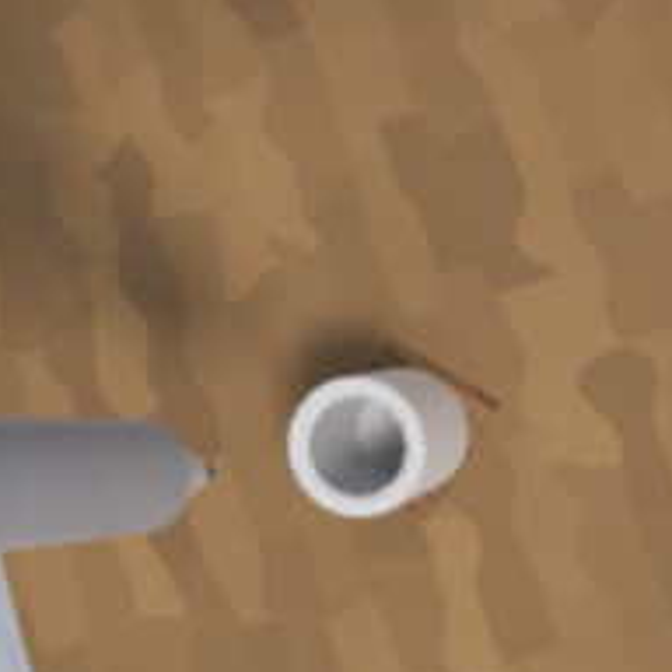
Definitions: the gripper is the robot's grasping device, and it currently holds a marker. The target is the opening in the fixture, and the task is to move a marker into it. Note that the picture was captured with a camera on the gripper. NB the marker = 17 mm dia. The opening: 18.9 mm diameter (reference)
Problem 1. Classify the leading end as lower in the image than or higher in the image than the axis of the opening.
higher
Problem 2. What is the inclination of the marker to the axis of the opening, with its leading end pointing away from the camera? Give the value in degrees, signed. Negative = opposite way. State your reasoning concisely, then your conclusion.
Leading end at (210,472)
50 mm back along its center line: (71,479)
If it were straight, that would be at (86,507)
The difference has a component of 7.2 px away from the camera
At about 6.56 px/mm, that's 7.2 / 6.56 = 1.1 mm
Its back end leans asin(1.1 / 50) = 1° that way, so its leading end points toward the camera
Answer: -1
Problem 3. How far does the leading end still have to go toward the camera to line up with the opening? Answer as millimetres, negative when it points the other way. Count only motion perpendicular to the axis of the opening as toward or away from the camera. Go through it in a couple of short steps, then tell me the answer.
Leading end at (210,472), opening at (355,447)
Gap along the axis ≈ 49.8 mm
Pushed straight in, it lands at (298,447)
Its miss has a component of 54.3 px away from the camera
Scale that way ≈ 5.04 px/mm
Offset = 54.3 / 5.04 = 10.8 mm
Answer: 10.8
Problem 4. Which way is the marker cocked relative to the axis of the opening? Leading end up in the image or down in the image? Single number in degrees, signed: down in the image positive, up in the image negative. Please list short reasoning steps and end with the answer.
Leading end at (210,472)
50 mm back along its center line: (71,479)
If it were straight, that would be at (86,507)
The difference has a component of 31.3 px up in the image
At about 7.3 px/mm, that's 31.3 / 7.3 = 4.3 mm
Its back end leans asin(4.3 / 50) = 5° that way, so its leading end points down in the image
Answer: 5
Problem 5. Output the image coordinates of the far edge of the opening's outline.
(309,460)
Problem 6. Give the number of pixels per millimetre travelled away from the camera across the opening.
5.1
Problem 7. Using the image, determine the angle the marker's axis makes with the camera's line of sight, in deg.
23
